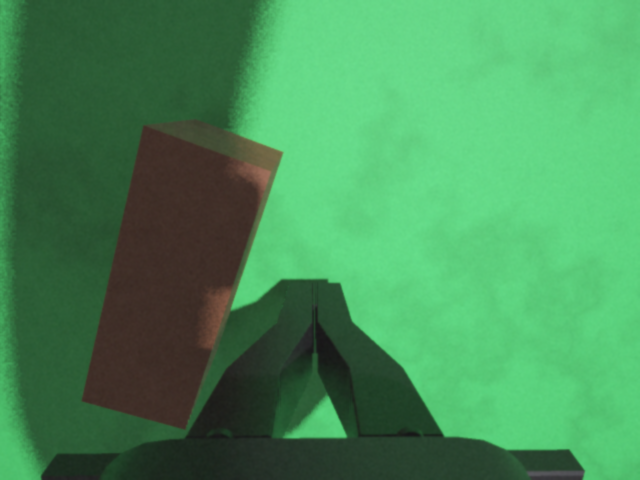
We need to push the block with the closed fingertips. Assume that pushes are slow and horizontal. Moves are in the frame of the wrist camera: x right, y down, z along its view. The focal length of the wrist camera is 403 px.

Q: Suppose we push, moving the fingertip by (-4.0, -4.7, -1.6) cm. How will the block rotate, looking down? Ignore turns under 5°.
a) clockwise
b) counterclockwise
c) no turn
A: b

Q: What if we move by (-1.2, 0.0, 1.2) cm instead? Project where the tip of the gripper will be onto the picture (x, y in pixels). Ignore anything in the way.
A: (285, 300)

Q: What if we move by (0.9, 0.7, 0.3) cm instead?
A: (336, 321)
